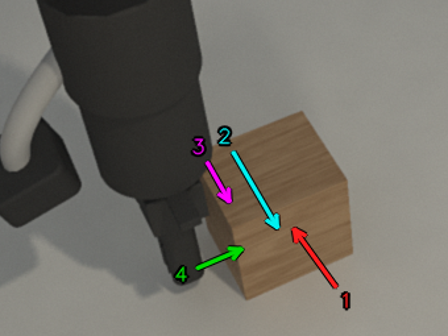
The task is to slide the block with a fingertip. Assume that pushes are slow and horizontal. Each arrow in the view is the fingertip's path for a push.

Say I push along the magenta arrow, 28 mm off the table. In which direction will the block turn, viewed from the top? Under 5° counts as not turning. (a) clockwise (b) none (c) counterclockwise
c

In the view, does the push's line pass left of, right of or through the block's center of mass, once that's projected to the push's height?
Left of it

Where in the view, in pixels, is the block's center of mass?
(274, 205)

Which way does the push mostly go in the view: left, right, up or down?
down

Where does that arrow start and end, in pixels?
From (207, 162) to (229, 201)
